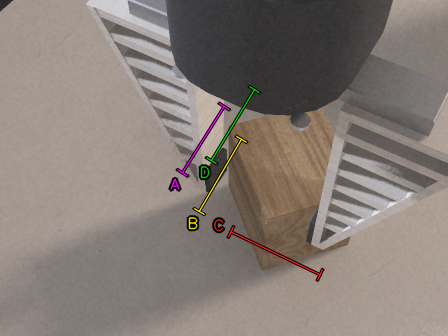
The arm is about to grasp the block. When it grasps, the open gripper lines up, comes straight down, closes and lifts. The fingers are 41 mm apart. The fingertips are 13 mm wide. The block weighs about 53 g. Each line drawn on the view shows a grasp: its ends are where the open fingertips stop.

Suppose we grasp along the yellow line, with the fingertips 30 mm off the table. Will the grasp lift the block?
No.
